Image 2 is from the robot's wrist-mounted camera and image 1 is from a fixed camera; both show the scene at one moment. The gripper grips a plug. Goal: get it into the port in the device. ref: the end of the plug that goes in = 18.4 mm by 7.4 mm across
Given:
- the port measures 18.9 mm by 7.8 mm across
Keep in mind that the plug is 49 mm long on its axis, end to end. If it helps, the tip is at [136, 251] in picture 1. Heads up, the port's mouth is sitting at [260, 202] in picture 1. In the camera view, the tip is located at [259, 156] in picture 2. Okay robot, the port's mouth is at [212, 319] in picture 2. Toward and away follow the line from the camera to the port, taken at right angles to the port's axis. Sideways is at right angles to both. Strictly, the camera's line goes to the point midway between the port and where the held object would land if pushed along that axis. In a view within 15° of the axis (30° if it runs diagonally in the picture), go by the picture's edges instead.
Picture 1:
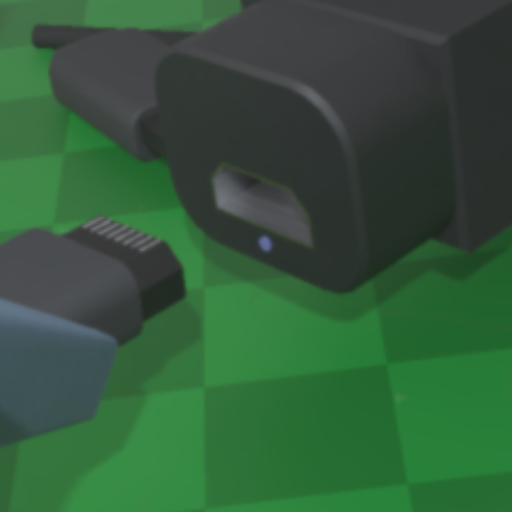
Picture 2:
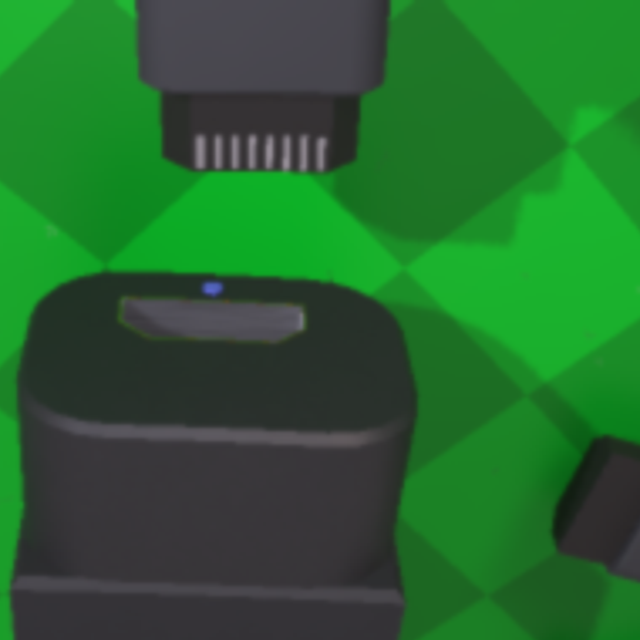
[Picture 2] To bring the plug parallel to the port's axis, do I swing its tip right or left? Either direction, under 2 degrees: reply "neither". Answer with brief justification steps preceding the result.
Tip at [259, 156]
10 mm back along its center line: [261, 62]
If it were straight, that would be at [267, 60]
The difference has a component of 5.6 px left
At about 11.02 px/mm, that's 5.6 / 11.02 = 0.5 mm
Its rear end leans asin(0.5 / 10) = 3° that way, so its tip points right
So: Left

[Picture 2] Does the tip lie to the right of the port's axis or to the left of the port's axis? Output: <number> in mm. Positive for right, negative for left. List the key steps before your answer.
Tip at [259, 156], port at [212, 319]
Gap along the axis ≈ 19.5 mm
Pushed straight in, it lands at [245, 326]
Its miss has a component of 33.0 px right
Scale that way ≈ 9.65 px/mm
Offset = 33.0 / 9.65 = 3.4 mm
So: +3.4

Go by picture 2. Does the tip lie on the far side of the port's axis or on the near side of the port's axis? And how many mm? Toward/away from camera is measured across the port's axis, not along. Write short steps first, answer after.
Picture 2: tip at [259, 156], port at [212, 319]
Picture 1: tip at [136, 251], port at [260, 202]
Let g be the gap along the axis, d the offset away from picture 2's camera, and s the offset to the right in picture 2
s ≈ 3.4 mm
In picture 2 it looks 16.4 mm out along the axis: 0.87 g + 0.5 d - 0.01 s = 16.4
In picture 1 it looks -2.9 mm across the axis (down is positive): 0.77 d - 0.63 s = -2.9
Solving: g = 19.5 mm, d = -1.0 mm
So: Near side, 1.0 mm

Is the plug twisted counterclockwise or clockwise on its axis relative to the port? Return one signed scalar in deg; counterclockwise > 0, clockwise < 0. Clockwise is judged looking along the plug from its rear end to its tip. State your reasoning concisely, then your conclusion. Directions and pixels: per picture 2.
Across its tip, its midline runs from [162, 156] to [356, 158]
Matched to the port, that would run from [162, 156] to [356, 158]
So it's rolled about 0°
So: 0

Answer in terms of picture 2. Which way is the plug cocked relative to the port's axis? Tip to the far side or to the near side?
Far side

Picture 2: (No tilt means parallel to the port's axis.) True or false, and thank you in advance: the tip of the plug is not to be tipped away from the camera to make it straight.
True
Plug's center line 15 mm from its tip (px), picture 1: [51, 298]
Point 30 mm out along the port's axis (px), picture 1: [93, 303]
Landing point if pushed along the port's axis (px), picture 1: [242, 188]

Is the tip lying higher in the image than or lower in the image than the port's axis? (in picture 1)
Higher
